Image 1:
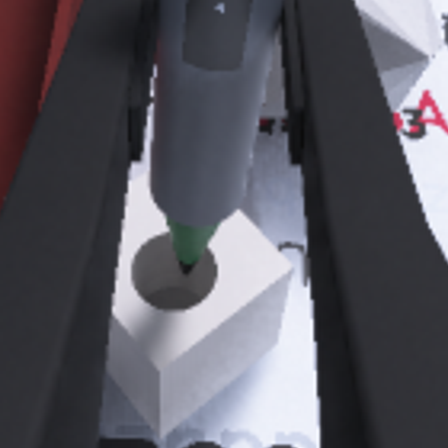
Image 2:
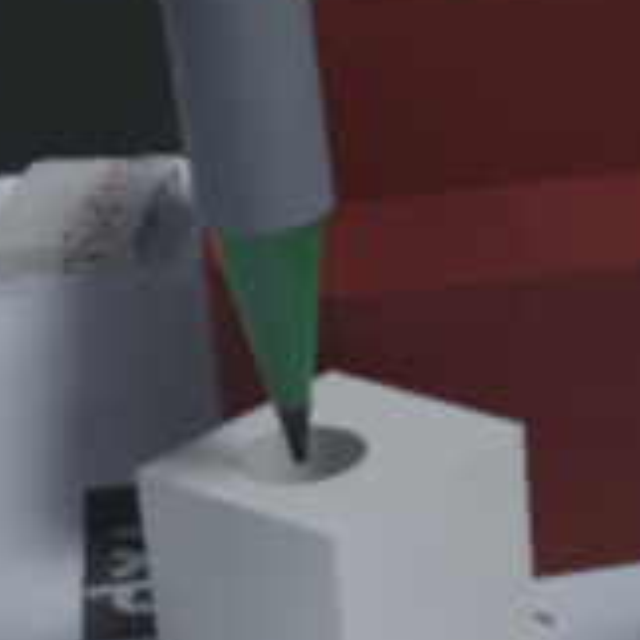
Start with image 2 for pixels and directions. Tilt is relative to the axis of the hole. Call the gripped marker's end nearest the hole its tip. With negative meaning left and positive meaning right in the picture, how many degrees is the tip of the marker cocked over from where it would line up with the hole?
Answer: 2°
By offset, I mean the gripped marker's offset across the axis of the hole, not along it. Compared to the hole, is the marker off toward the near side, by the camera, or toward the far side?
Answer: Toward the near side, 2.2 mm.
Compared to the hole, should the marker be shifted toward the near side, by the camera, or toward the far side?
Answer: Toward the far side, 2.2 mm.
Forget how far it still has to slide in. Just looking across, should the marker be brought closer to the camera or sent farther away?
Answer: farther away
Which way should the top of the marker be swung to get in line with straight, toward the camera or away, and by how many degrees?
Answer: Away from the camera, 2°
